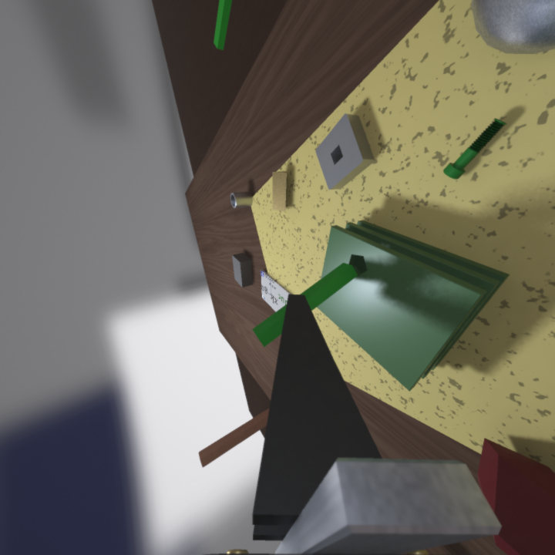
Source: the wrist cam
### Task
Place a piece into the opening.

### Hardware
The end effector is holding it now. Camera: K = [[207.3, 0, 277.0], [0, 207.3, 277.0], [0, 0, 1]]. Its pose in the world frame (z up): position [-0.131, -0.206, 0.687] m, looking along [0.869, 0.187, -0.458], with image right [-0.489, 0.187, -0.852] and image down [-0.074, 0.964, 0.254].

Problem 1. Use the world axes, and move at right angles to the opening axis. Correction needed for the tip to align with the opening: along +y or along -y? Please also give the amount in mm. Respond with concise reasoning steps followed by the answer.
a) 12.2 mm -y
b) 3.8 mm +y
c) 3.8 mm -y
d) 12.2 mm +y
Move toward the bottom of the picture ≈ -2.2 mm, along [-0.29, 0.96, 0.00]
Move to the far side ≈ -5.7 mm, along [0.96, 0.29, 0.00]
y: -2.2 × 0.96 + -5.7 × 0.29 = -3.8 mm
Answer: c
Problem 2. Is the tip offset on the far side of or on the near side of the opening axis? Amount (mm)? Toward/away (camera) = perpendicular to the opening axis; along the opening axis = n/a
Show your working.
Tip at [349, 270], opening at [357, 264]
Gap along the axis ≈ 2.9 mm
Pushed straight in, it lands at [352, 269]
Its miss has a component of 6.2 px to the far side
Scale that way ≈ 1.09 px/mm
Offset = 6.2 / 1.09 = 5.7 mm
Answer: 5.7 mm to the far side
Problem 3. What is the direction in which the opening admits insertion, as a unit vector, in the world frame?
[0.00, 0.00, -1.00]
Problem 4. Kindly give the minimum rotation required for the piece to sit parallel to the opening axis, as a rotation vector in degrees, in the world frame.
[20, -10, 0]
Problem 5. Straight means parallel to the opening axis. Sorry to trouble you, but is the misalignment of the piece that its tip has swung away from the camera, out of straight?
No
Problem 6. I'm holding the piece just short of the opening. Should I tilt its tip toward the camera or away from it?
Away from the camera.
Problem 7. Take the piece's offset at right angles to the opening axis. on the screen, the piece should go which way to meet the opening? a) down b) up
b
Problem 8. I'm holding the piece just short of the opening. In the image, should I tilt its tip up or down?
Down
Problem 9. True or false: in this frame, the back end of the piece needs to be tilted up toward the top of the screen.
True
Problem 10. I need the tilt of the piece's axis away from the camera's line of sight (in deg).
61
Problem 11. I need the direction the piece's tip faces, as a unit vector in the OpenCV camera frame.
[0.80, -0.55, 0.21]
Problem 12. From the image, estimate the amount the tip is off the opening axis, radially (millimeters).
6.1
